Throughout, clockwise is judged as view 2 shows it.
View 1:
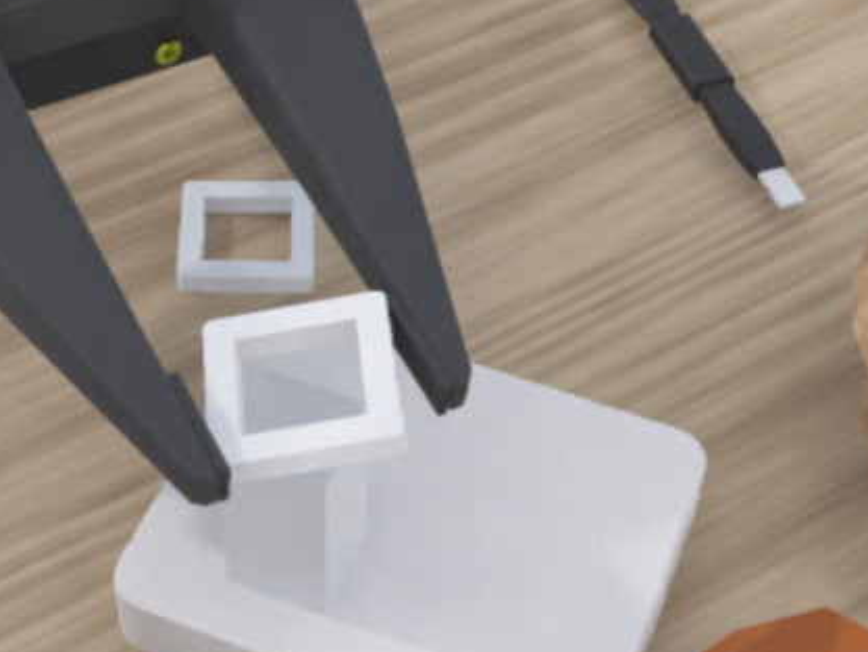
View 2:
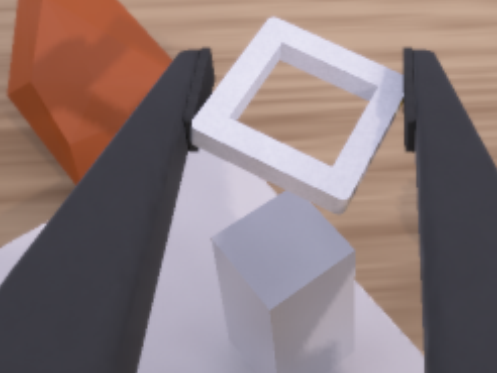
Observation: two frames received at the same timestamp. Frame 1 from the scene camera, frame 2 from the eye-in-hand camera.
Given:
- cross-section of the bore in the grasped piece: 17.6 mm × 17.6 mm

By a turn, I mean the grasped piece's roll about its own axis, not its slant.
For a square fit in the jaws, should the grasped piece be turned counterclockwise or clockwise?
Counterclockwise
